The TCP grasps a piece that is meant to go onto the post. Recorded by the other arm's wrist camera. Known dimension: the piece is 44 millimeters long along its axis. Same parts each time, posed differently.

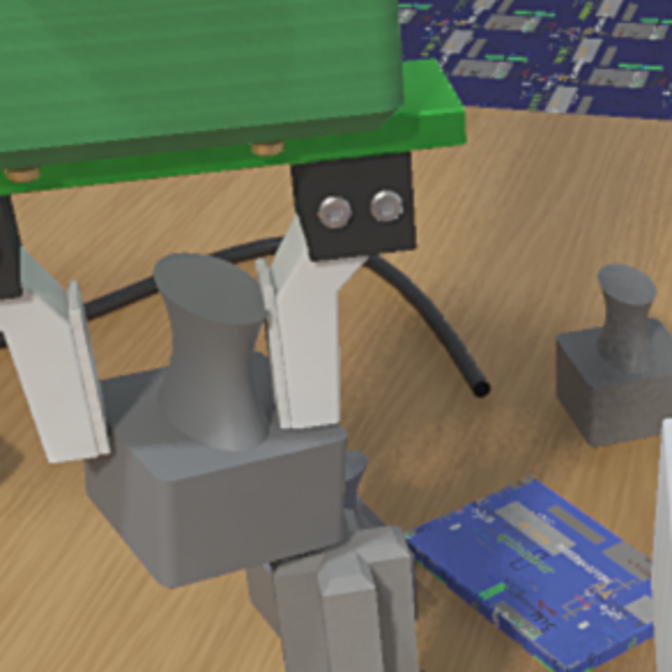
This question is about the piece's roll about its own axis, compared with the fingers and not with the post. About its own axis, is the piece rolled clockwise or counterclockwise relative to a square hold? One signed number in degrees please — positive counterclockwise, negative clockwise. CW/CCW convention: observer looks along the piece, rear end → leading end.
21
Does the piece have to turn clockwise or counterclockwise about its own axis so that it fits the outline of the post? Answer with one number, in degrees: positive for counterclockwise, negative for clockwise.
-21
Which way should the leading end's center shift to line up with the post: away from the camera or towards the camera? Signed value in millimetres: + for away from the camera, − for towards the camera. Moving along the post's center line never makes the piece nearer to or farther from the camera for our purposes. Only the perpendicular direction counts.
-5.5
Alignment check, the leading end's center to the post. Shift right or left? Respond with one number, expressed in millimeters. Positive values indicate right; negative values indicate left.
21.1
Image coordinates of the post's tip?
[337, 542]
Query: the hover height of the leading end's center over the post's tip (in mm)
5.5

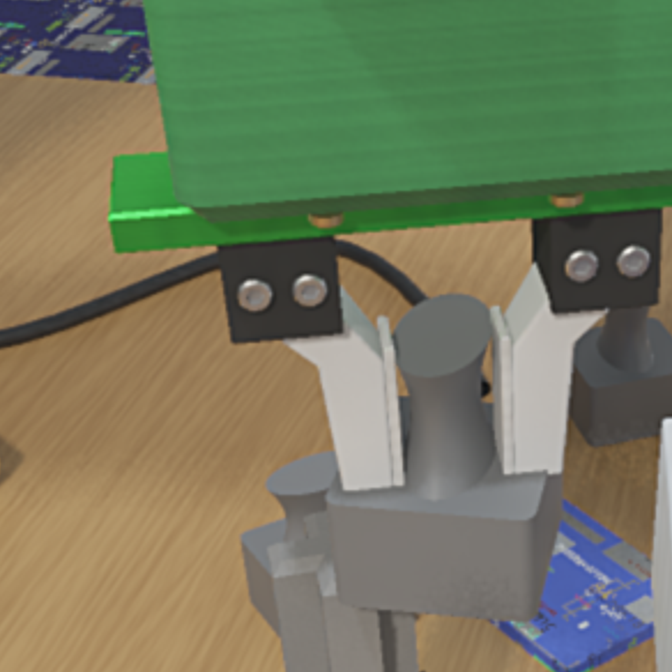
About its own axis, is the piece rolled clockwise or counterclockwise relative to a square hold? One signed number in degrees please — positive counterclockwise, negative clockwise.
-19
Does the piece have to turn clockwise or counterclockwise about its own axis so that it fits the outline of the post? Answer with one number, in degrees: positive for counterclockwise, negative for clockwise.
23
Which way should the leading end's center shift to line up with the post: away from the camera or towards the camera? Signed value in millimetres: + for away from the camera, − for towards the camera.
6.6
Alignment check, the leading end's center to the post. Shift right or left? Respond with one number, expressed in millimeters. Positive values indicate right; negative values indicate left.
-20.6
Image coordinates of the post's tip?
[337, 542]
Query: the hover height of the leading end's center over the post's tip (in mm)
0.2
